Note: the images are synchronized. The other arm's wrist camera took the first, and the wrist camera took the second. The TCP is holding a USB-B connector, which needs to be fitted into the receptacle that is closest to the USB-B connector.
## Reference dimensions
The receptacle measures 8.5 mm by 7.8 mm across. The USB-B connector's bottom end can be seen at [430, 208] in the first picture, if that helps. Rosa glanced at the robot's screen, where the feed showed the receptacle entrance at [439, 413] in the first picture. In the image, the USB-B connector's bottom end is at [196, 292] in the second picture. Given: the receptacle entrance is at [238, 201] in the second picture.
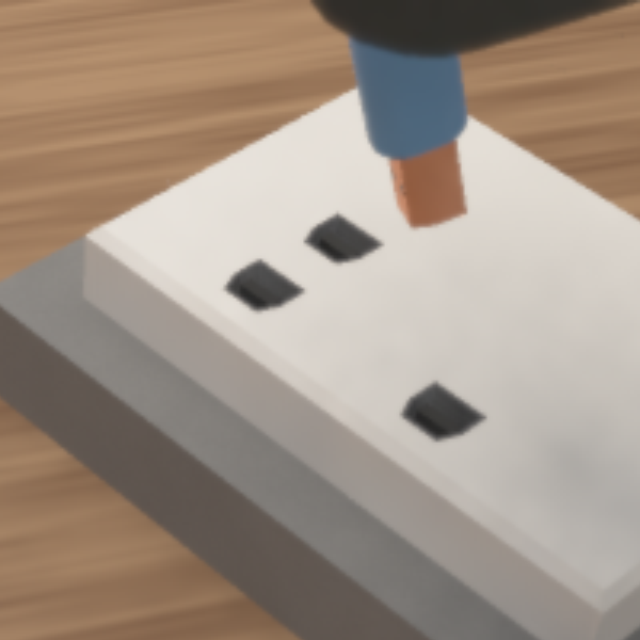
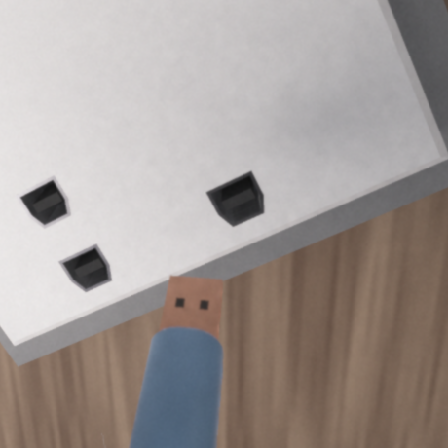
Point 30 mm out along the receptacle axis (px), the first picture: [477, 240]
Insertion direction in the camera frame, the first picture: [-0.05, 0.60, 0.80]
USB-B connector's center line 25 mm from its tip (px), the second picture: [175, 439]
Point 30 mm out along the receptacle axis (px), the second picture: [245, 272]
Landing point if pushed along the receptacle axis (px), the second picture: [201, 217]
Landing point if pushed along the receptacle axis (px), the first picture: [396, 383]
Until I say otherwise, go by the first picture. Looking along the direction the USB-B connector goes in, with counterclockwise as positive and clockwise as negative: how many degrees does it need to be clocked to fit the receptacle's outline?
28°
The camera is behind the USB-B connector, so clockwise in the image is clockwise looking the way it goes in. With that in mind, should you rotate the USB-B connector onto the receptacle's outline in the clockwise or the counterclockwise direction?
Rotate it in the counterclockwise direction.
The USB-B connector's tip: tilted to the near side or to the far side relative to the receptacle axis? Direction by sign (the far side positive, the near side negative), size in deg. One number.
4
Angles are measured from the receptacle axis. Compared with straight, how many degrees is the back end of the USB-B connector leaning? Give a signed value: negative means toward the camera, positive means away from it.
-4°
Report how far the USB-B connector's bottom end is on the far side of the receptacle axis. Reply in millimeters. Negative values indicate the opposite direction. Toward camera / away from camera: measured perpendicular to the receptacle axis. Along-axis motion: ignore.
4.7
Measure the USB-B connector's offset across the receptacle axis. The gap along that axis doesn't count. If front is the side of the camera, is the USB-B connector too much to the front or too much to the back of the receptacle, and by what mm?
Too much to the back, 4.7 mm.
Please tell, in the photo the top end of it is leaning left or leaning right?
left
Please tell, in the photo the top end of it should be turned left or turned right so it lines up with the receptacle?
right
